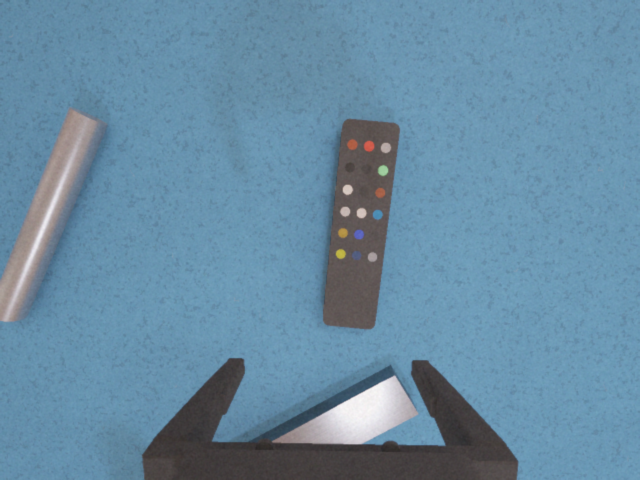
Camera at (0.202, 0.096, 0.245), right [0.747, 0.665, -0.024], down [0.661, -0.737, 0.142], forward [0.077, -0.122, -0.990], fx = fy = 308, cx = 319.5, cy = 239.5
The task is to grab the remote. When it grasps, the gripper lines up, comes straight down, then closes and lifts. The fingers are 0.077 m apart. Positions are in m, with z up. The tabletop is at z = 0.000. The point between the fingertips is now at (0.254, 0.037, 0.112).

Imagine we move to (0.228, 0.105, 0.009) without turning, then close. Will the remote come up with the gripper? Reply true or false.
true
